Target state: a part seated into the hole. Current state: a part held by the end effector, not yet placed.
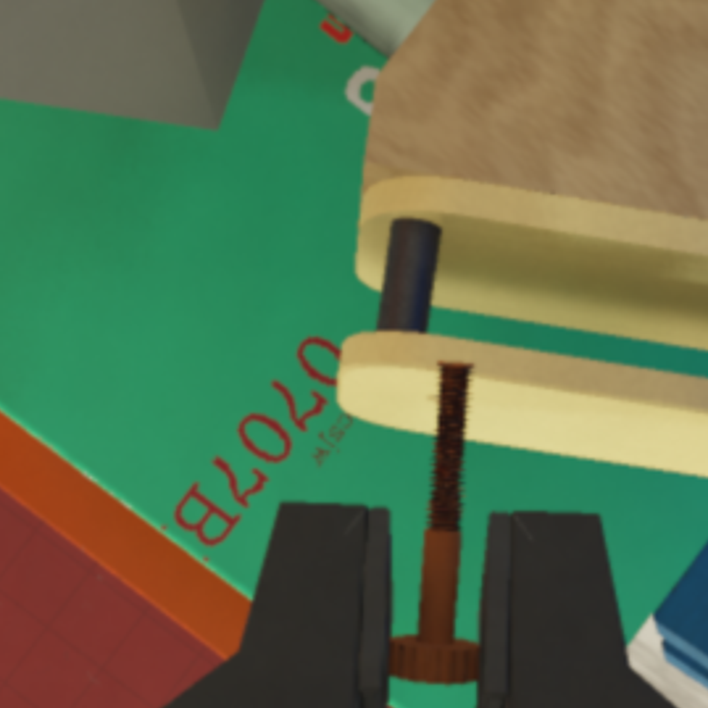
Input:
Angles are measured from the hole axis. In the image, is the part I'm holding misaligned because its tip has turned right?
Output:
No

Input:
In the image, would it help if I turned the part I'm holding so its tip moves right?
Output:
Yes

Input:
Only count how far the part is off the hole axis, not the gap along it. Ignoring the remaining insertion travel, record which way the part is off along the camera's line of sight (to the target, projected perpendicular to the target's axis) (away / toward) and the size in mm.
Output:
Toward, 39.5 mm

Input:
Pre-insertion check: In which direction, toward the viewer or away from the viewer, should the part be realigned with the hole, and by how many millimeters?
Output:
Away from the viewer, 39.5 mm

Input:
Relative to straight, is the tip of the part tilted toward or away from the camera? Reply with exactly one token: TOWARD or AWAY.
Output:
TOWARD

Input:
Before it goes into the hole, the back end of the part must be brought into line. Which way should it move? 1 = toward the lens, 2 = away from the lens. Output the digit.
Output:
1

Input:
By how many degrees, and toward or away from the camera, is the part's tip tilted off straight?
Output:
11 degrees, toward the camera.
